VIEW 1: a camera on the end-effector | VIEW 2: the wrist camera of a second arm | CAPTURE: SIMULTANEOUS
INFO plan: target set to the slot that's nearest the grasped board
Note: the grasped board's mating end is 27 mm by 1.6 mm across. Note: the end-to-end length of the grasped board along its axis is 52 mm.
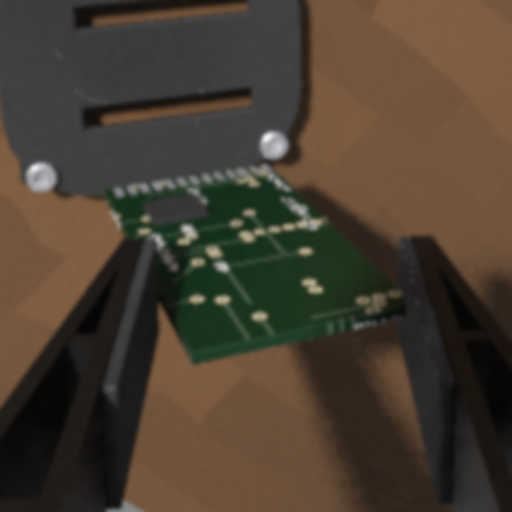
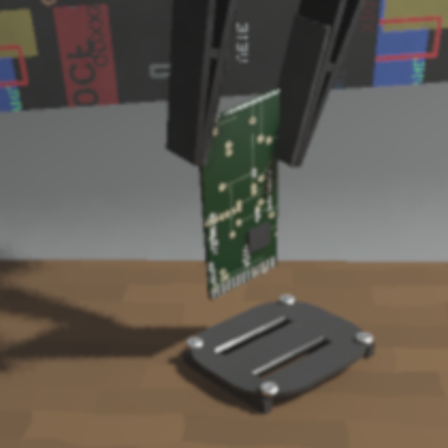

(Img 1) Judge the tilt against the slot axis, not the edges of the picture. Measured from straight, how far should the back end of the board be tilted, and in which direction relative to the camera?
3°, away from the camera
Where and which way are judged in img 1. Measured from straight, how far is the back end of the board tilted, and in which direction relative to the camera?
3°, toward the camera
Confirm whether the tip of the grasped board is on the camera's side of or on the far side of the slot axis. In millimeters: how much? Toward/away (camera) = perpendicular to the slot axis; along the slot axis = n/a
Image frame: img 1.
Far side, 5.5 mm
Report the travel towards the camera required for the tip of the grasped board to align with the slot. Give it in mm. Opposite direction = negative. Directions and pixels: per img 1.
5.5
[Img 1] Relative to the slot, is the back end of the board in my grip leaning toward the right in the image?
Yes
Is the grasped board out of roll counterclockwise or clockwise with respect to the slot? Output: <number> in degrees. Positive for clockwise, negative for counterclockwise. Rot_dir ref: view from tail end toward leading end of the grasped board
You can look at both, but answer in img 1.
1
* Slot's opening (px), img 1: (170, 109)
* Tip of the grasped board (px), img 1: (188, 180)
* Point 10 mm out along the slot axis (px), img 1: (180, 131)
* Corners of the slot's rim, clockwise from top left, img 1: (83, 109), (252, 89), (253, 109), (85, 130)
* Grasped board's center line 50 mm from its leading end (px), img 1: (300, 324)
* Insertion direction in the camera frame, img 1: [-0.27, -0.27, 0.93]
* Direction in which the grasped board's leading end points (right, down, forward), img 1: [-0.35, -0.17, 0.92]
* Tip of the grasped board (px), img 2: (243, 282)
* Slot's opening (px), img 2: (255, 335)
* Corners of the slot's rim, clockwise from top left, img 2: (217, 350), (284, 317), (292, 321), (224, 354)
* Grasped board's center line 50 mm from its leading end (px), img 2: (238, 115)
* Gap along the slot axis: 16.4 mm
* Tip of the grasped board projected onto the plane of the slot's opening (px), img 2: (243, 328)
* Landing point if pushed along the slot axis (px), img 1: (171, 140)
